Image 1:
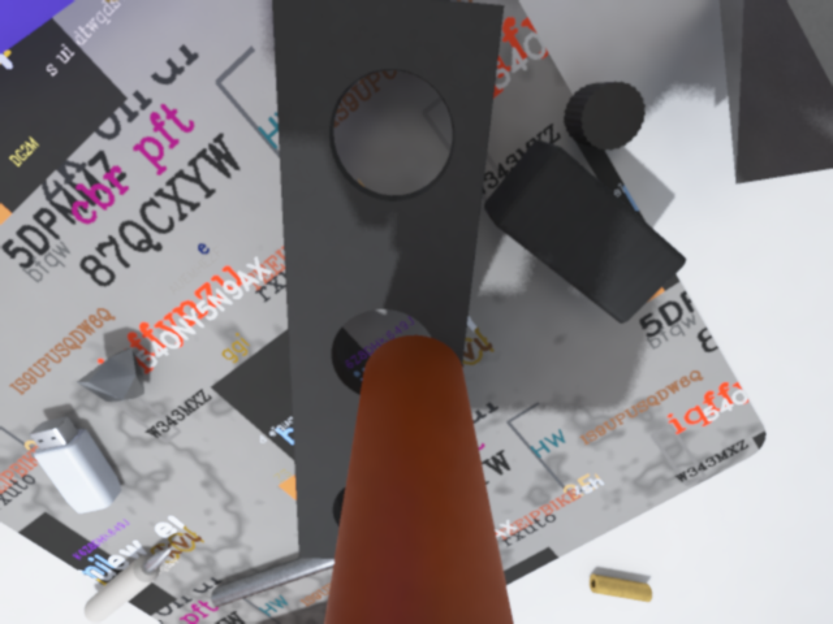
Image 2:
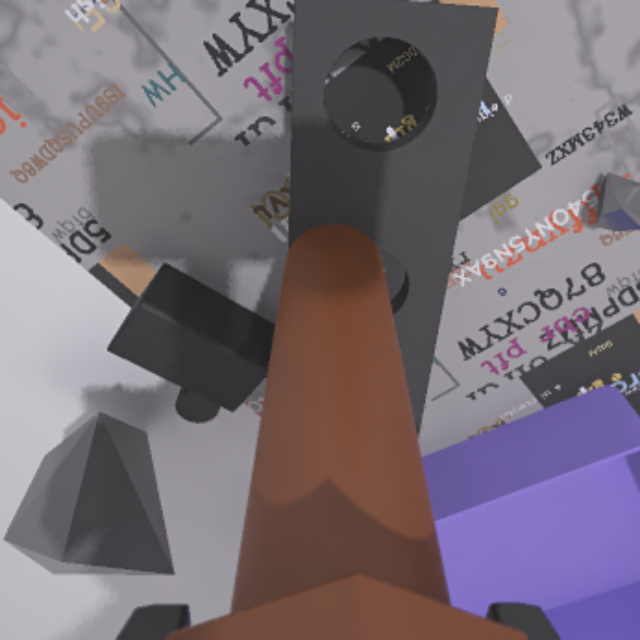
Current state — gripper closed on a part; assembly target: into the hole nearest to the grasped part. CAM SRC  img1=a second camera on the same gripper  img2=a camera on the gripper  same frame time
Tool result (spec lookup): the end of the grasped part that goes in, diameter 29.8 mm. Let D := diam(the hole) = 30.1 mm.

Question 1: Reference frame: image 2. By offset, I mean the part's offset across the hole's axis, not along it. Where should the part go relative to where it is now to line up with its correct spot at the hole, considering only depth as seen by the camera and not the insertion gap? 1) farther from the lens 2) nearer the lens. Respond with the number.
1
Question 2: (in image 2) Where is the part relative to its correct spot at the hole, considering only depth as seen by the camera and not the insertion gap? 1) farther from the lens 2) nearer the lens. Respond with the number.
2
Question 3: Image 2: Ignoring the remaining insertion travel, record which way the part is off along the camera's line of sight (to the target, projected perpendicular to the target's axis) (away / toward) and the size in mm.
Toward, 8.4 mm
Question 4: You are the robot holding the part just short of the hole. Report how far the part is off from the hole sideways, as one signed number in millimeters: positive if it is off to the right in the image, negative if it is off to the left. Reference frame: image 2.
-8.2 mm
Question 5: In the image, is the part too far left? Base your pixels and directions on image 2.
Yes
